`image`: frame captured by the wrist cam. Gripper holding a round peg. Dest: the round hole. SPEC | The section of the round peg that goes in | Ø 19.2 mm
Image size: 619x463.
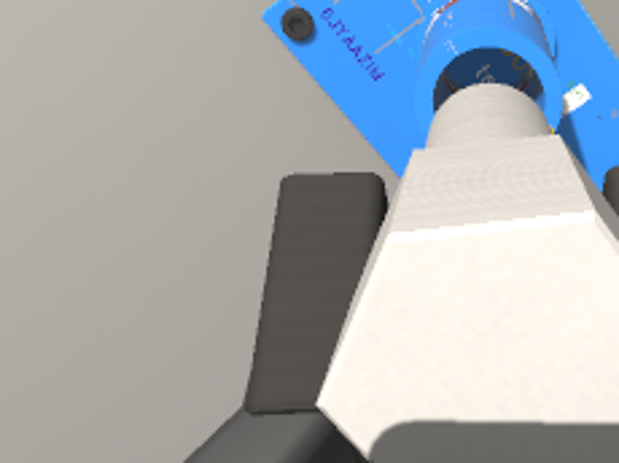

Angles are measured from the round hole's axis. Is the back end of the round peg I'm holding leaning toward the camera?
Yes.
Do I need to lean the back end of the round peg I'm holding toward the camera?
No.
